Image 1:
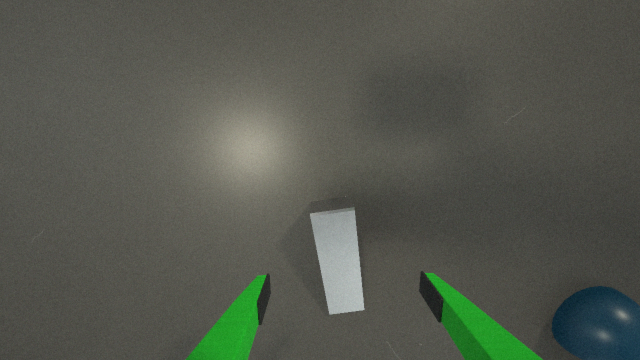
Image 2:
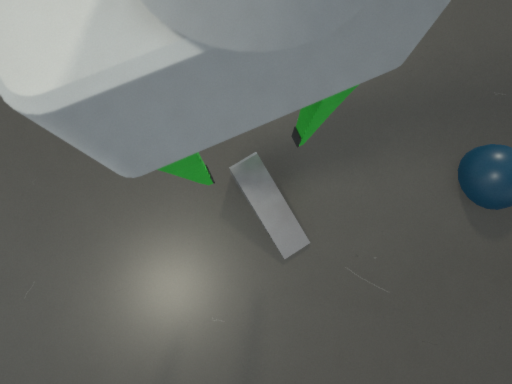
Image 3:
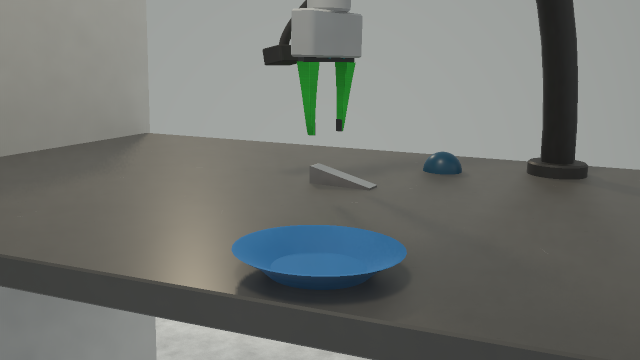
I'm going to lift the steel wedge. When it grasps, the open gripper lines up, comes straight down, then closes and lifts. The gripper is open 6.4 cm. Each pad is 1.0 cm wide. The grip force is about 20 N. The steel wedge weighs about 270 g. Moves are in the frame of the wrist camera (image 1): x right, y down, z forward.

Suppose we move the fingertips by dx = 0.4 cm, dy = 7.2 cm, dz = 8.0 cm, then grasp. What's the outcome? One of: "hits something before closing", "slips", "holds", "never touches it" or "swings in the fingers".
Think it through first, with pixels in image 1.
Open fingertips: [297, 331] and [380, 330]
Their height above the table: 0.6 cm
Way in: clear.
Between the pads: nothing. They close 2.1 cm to the side of it.
Answer: never touches it
